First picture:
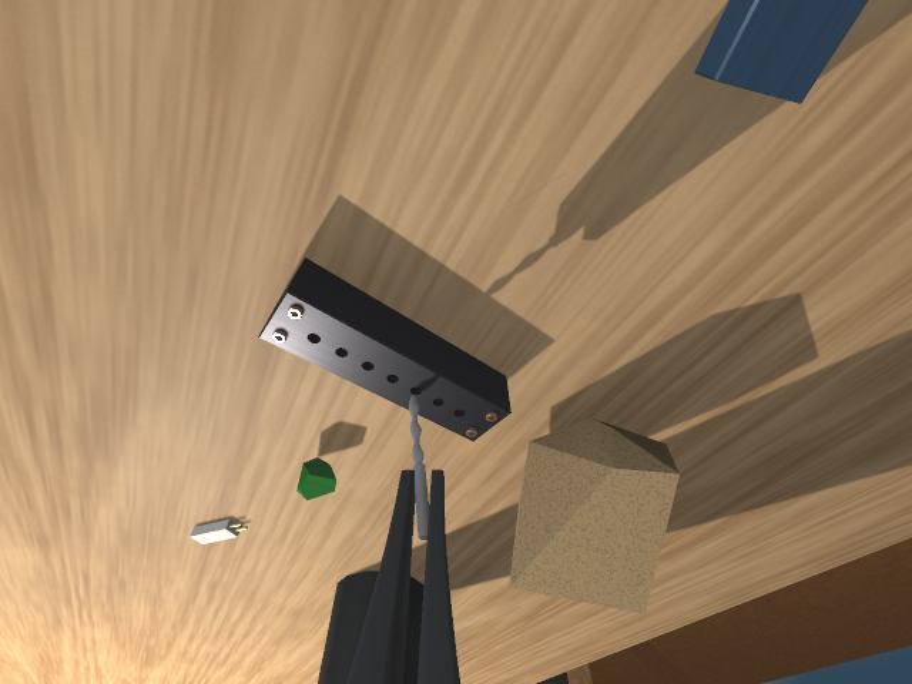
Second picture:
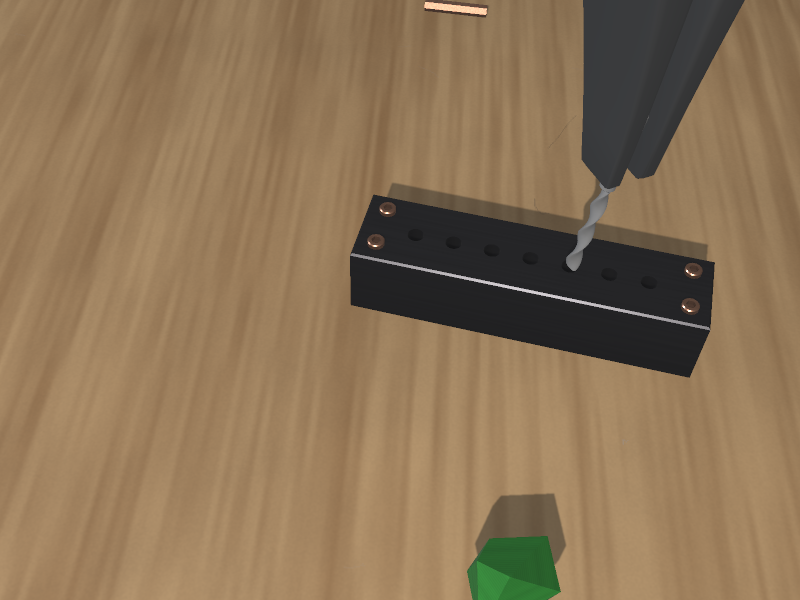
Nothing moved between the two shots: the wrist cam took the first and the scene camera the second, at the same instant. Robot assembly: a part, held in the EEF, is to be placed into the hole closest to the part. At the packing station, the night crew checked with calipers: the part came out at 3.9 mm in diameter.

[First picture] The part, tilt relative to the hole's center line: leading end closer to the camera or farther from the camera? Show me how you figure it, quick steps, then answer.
If it were straight, the part would be seen about 48° from end-on
It's seen about 50° from end-on
Its back end leans 50 - 48 = 2° farther from the camera, so its leading end points closer to the camera
=> Closer
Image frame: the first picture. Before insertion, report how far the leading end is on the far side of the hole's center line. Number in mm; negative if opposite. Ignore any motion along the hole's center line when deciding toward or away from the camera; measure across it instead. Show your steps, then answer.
The first picture: leading end at (413, 398), hole at (416, 390)
The second picture: leading end at (571, 265), hole at (569, 266)
Let g be the gap along the axis, d the offset away from the first picture's camera, and s the offset to the right in the first picture
s ≈ -0.7 mm
In the first picture it looks 2.8 mm out along the axis: 0.73 g + 0.68 d = 2.8
In the second picture it looks 0.2 mm out along the axis: 0.68 g - 0.62 d + 0.39 s = 0.2
Solving: g = 2.2 mm, d = 1.7 mm
=> 1.7
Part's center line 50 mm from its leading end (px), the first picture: (425, 535)
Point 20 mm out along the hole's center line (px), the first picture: (411, 434)
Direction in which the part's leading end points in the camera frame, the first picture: [-0.14, -0.68, 0.72]
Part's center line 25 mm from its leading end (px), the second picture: (602, 196)
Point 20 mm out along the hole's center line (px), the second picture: (582, 211)
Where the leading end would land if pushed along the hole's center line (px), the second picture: (569, 271)
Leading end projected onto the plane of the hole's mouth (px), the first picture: (413, 393)
